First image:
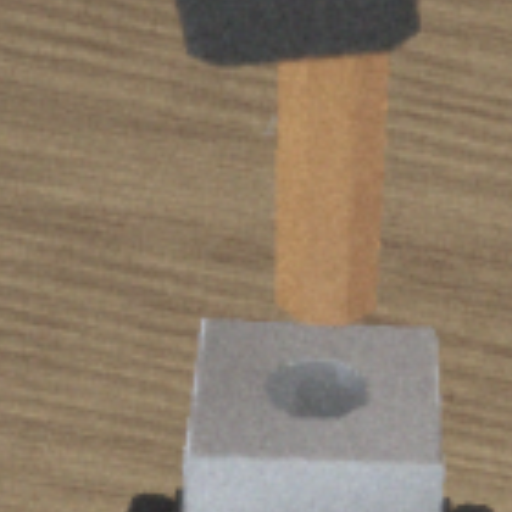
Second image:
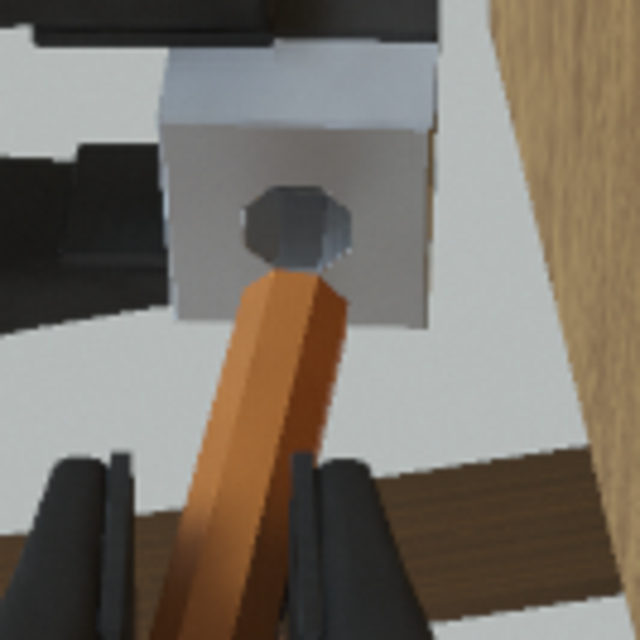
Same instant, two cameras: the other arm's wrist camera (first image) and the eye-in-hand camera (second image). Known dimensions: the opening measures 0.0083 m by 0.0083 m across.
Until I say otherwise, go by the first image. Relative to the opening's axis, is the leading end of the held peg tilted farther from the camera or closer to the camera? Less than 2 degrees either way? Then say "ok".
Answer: farther
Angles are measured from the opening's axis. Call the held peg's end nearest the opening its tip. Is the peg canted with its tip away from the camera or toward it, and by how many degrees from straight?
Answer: Tip away from the camera, 5°
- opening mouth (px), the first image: [316, 388]
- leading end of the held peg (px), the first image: [327, 300]
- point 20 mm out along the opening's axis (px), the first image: [323, 171]
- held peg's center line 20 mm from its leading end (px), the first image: [333, 77]
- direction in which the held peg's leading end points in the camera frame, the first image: [-0.04, 0.71, 0.71]
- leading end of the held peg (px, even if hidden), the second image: [296, 307]
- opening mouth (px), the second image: [297, 230]
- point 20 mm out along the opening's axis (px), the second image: [277, 408]
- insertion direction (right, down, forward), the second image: [0.07, -0.74, 0.67]
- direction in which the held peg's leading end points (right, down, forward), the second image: [0.16, -0.73, 0.67]
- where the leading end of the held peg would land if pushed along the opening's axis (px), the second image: [304, 236]
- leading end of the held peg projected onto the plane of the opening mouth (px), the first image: [324, 384]
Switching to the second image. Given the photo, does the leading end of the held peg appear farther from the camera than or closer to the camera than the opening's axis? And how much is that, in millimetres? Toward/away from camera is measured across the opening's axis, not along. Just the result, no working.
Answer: farther, 0.6 mm
